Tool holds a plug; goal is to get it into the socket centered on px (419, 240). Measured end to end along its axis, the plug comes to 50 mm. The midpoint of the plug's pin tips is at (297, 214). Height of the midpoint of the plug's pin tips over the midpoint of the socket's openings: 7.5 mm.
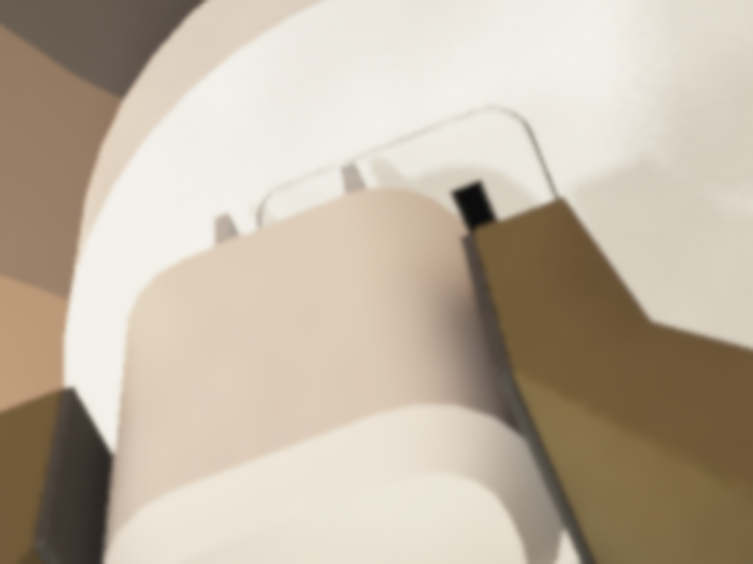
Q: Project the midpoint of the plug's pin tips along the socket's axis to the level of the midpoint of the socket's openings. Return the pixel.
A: (293, 175)
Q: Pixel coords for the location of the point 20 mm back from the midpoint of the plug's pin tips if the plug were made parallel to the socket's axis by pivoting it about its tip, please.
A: (308, 336)
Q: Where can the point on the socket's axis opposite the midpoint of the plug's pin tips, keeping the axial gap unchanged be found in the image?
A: (429, 281)
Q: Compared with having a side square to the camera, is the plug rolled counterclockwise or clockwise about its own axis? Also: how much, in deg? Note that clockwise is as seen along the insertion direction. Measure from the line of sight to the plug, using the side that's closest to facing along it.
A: counterclockwise, 18°
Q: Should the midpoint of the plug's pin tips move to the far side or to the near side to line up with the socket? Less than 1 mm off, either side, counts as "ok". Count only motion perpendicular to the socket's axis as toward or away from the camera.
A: far side
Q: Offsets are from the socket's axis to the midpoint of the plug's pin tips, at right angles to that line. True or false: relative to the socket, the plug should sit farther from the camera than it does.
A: True
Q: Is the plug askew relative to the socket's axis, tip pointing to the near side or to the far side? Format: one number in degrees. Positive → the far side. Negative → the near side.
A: 1
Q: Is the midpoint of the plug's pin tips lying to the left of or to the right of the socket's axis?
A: left
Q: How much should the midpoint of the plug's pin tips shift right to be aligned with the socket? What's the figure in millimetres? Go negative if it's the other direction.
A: 11
